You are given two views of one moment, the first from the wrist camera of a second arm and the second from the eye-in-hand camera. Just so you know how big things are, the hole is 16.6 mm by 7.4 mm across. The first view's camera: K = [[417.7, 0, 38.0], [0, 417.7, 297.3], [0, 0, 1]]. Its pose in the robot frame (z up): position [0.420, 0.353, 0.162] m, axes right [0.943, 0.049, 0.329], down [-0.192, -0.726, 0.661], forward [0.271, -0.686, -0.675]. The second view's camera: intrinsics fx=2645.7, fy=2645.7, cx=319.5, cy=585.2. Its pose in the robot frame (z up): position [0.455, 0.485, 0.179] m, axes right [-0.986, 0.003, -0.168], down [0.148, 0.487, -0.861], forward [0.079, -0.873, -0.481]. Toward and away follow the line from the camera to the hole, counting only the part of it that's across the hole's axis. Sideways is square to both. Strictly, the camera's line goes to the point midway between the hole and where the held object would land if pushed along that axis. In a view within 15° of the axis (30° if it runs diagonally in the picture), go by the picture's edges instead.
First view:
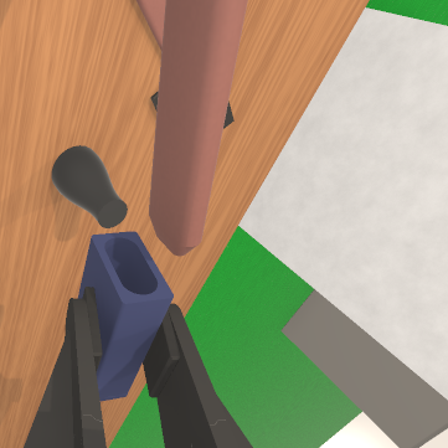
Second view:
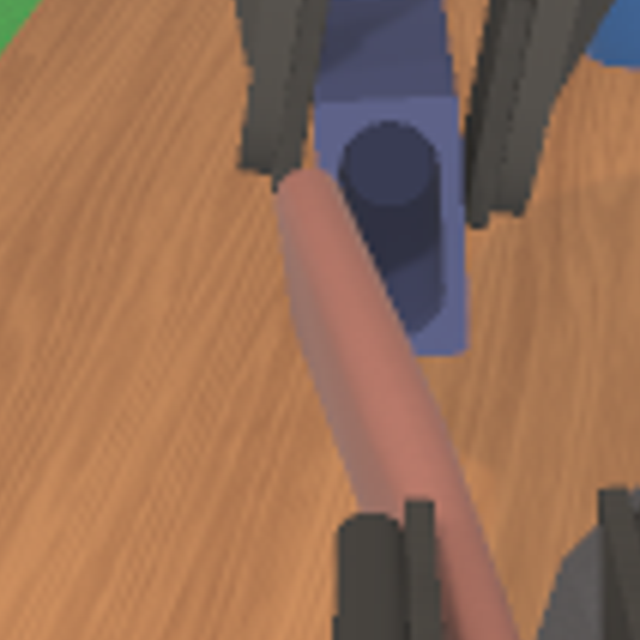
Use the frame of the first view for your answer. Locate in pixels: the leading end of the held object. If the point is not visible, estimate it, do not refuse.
(171, 243)
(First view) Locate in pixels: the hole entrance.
(130, 264)
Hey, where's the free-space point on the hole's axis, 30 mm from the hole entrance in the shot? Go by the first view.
(179, 116)
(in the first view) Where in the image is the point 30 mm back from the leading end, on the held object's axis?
(194, 70)
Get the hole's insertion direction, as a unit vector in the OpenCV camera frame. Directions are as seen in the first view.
[-0.08, 0.67, 0.74]
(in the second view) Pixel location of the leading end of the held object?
(307, 237)
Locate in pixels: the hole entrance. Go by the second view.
(392, 231)
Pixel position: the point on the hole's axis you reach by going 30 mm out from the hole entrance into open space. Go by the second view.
(399, 368)
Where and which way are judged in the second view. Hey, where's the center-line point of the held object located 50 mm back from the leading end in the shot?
(449, 588)
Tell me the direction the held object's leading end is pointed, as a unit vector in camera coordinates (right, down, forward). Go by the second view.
[-0.16, -0.50, 0.85]
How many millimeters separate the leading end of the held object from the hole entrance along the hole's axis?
6.3 mm
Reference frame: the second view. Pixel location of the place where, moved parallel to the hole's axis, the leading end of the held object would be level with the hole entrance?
(308, 212)
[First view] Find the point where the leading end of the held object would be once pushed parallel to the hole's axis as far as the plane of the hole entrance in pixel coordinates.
(161, 267)
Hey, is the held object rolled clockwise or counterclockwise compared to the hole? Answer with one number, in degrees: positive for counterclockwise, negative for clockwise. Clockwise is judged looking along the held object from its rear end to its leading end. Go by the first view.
4
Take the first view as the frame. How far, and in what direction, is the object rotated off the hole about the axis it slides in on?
4 degrees counterclockwise
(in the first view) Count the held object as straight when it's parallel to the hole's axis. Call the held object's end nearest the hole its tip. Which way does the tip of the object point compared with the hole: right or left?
Right
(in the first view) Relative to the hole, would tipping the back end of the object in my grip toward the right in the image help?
Yes
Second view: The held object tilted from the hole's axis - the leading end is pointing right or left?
Left
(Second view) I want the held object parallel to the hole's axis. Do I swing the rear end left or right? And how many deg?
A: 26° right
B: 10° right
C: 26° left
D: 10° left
D
